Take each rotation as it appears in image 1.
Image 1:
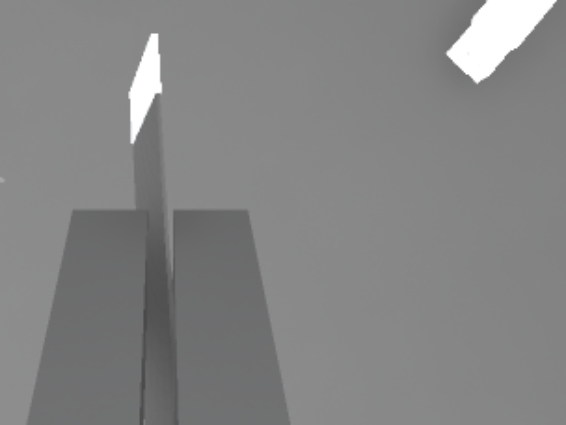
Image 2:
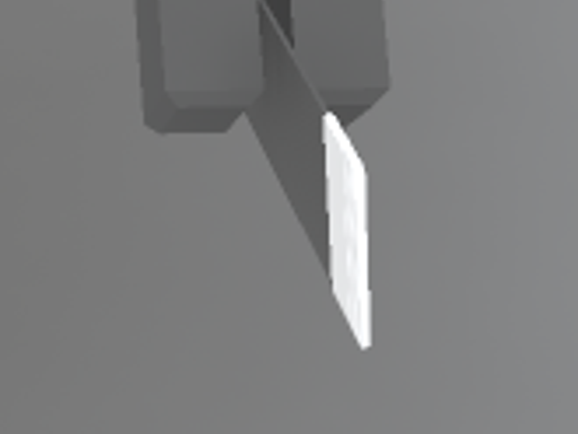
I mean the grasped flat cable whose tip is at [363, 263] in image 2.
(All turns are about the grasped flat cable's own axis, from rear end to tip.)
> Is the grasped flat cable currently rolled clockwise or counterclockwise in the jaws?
Clockwise

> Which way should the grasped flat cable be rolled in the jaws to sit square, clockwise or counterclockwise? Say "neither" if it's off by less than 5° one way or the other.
Counterclockwise
